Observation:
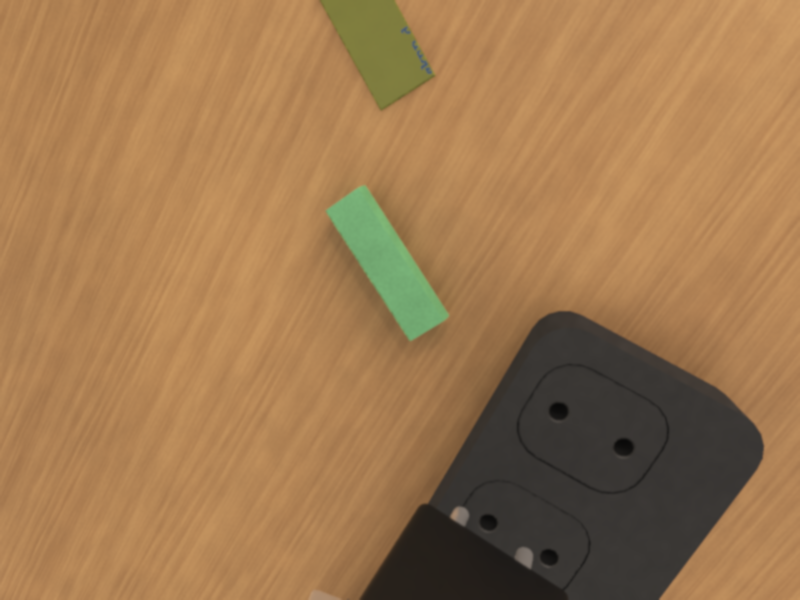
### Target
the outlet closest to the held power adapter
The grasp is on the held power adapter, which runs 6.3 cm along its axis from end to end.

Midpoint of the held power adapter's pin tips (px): (492, 533)
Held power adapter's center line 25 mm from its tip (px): (475, 585)
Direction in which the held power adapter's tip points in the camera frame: [0.30, -0.13, 0.95]
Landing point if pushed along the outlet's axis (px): (494, 515)
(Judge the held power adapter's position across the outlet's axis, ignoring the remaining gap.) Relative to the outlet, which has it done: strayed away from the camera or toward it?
toward
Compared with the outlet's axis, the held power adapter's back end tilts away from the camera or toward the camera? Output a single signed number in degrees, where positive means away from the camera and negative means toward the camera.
-3
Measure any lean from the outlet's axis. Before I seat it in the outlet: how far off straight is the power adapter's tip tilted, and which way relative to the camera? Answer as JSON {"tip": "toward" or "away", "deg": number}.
{"tip": "away", "deg": 3}
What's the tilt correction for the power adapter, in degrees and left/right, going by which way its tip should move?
7° left
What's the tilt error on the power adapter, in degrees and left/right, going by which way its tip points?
7° right
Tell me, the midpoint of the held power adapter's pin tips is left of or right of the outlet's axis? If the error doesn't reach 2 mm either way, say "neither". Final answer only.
Left
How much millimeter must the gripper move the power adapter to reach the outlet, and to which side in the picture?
7.0 mm to the right
